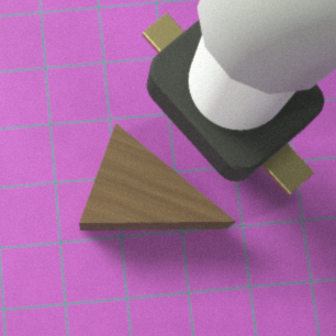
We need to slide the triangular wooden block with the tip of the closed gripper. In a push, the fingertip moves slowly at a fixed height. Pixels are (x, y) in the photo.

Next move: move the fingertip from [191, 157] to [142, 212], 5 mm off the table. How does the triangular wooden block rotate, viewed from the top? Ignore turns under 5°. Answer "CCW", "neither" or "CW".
CW
